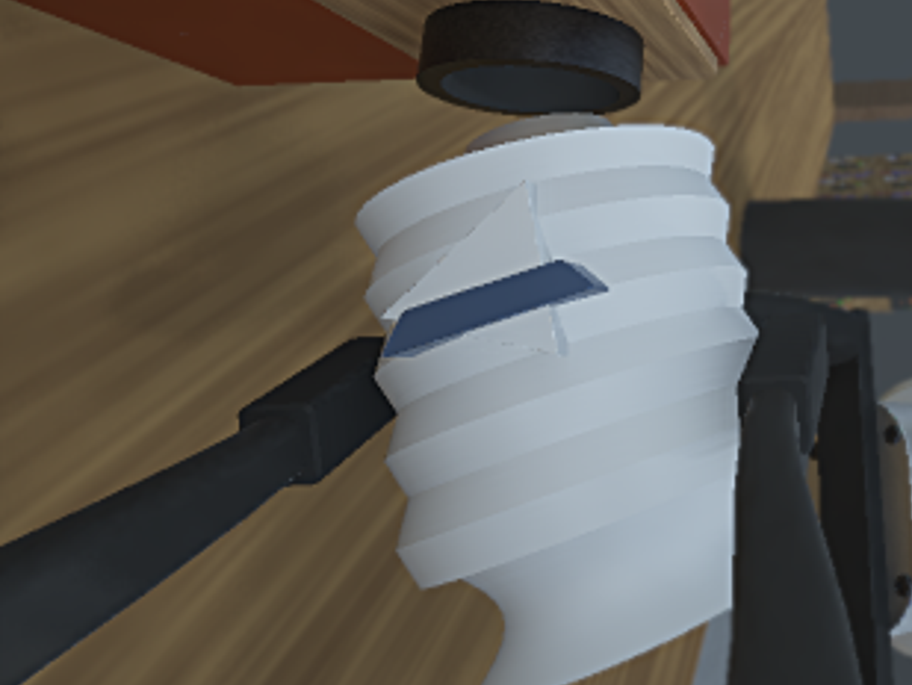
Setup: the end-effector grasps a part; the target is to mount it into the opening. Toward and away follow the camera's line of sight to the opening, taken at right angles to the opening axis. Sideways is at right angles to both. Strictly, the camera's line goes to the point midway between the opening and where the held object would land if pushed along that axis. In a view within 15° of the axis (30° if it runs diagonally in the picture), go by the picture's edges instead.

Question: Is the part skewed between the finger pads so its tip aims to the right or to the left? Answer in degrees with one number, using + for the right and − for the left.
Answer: -16
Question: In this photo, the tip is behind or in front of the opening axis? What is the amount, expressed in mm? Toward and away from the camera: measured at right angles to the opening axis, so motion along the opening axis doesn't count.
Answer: in front, 3.7 mm
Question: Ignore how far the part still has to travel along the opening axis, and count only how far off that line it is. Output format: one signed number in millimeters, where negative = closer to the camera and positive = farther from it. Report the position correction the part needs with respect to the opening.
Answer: 3.7
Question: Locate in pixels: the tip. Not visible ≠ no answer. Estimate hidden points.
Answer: (541, 140)
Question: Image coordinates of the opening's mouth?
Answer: (534, 91)
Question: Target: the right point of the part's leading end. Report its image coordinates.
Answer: (611, 128)
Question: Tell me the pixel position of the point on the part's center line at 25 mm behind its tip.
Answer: (572, 299)
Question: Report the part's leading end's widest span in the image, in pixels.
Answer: 148 px
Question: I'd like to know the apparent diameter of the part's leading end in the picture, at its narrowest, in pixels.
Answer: 45 px
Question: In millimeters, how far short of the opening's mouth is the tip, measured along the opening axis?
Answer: 8.8 mm
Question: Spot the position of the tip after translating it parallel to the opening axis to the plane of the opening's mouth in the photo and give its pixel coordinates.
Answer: (546, 85)
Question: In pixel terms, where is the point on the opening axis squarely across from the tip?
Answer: (528, 145)
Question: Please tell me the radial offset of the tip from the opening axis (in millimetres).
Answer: 4.1 mm
